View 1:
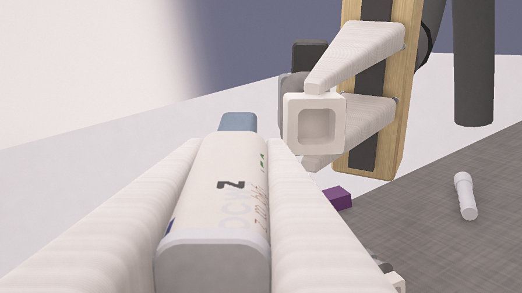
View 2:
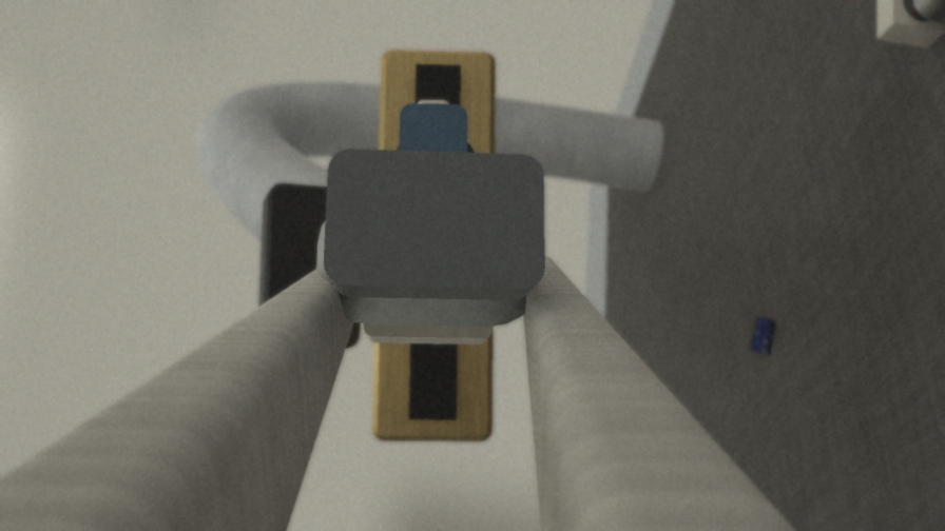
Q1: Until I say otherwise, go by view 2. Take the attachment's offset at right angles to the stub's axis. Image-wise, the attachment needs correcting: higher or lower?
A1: Higher
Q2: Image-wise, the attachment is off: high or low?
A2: Low
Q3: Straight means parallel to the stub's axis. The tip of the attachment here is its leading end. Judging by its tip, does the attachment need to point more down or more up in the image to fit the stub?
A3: up
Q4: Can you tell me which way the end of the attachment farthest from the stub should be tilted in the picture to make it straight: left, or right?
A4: Left
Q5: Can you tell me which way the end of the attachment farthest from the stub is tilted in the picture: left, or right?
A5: Right
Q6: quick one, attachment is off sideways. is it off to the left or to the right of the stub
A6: to the left
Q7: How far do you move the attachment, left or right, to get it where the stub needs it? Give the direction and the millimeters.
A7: 1 mm right
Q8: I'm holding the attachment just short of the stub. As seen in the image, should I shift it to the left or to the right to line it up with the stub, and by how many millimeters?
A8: To the right, 1 mm
